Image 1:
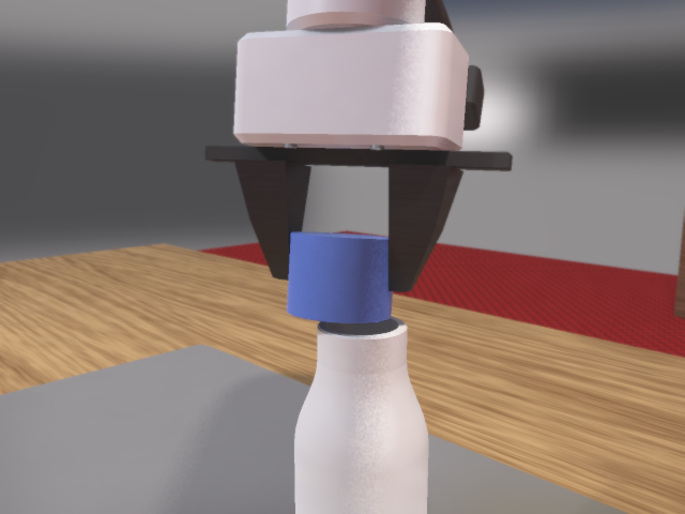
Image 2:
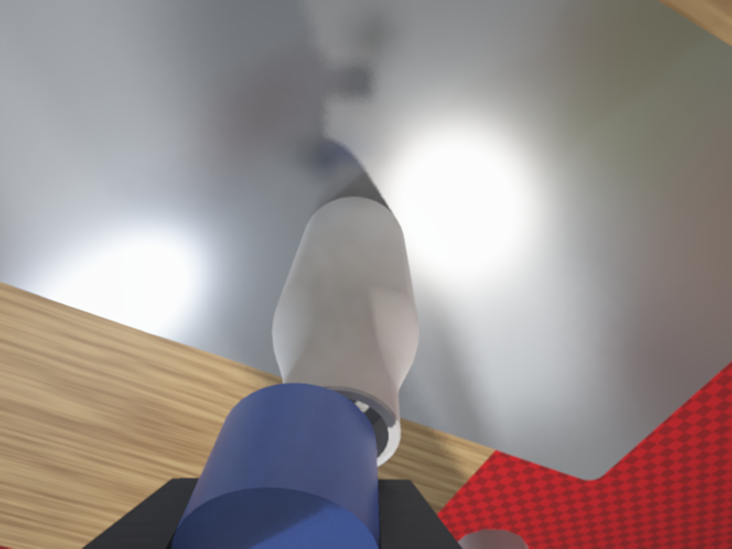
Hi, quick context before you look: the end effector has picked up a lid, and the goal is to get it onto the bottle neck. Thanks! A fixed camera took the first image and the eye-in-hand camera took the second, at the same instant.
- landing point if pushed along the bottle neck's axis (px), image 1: (338, 321)
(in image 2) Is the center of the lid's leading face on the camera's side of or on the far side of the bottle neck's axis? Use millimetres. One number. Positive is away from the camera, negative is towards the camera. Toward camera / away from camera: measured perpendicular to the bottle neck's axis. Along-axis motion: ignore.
+2
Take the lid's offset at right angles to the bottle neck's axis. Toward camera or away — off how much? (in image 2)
2 mm away from the camera.
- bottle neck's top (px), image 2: (336, 436)
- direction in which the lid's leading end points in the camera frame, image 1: [-0.06, 1.00, 0.07]
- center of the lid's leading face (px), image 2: (299, 446)
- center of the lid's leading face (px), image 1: (338, 313)
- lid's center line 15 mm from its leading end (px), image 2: (289, 494)
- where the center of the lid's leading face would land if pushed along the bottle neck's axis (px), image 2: (301, 436)
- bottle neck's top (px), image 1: (362, 324)
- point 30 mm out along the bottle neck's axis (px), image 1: (362, 248)
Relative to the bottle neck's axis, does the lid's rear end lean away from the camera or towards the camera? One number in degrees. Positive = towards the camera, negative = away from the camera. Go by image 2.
+6.6
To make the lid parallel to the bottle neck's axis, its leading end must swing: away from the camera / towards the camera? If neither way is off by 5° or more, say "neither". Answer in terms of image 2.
towards
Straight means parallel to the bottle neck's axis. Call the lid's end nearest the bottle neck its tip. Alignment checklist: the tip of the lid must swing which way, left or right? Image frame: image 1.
right
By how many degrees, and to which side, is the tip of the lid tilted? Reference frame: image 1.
3.2° to the left
